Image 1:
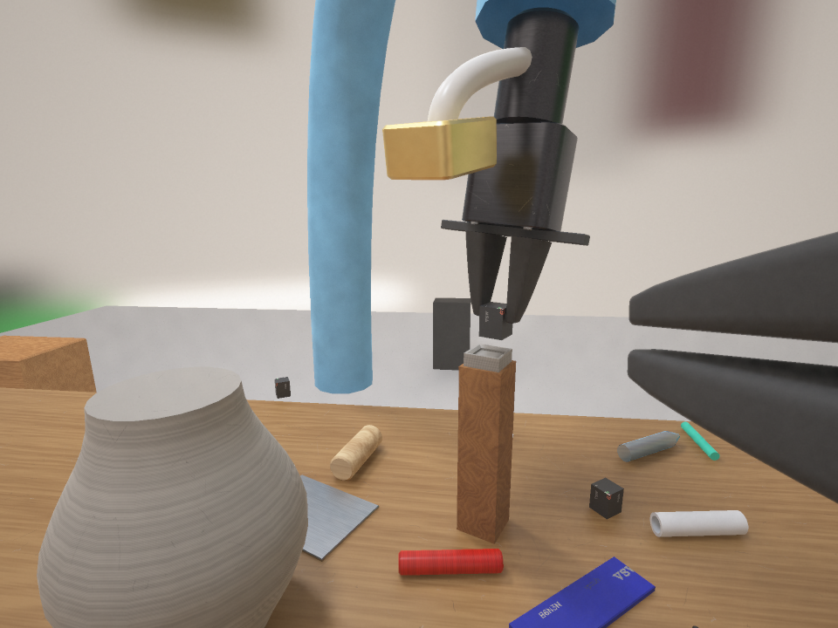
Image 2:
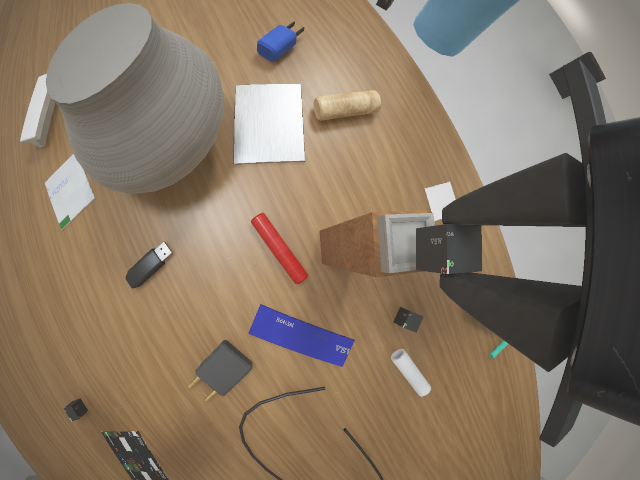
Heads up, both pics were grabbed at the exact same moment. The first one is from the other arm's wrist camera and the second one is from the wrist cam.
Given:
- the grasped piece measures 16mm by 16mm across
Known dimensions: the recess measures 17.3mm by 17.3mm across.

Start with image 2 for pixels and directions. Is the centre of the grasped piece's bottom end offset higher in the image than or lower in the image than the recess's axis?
lower
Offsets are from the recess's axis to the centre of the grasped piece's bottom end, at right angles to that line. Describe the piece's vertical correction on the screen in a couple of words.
Move it up
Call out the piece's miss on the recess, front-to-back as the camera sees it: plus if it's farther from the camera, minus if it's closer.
+3.6 mm
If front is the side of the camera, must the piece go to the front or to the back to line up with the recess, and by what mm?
To the front, 3.6 mm.
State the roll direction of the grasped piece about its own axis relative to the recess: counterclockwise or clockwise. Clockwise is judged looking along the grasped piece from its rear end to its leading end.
clockwise
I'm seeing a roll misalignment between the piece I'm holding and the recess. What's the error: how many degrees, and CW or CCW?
4° CW
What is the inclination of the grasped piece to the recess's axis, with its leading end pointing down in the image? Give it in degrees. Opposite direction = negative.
0
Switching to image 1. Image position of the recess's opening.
[488, 350]
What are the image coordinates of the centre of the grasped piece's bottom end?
[495, 335]
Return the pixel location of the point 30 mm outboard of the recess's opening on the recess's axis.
[489, 305]
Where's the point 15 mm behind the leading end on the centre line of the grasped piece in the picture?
[496, 312]
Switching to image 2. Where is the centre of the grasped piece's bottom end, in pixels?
[433, 249]
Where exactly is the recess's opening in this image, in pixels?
[412, 241]
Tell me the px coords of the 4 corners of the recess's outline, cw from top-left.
[393, 222], [428, 220], [431, 260], [396, 264]
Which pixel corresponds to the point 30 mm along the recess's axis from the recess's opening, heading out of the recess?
[457, 239]
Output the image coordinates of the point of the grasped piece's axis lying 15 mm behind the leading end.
[456, 248]
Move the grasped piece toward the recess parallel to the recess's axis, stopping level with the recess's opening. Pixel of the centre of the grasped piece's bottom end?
[420, 249]
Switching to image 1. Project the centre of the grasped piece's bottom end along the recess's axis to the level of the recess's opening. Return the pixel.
[495, 350]
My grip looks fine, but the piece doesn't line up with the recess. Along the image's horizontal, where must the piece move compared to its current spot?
To the left of it.
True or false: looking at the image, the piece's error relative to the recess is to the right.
True
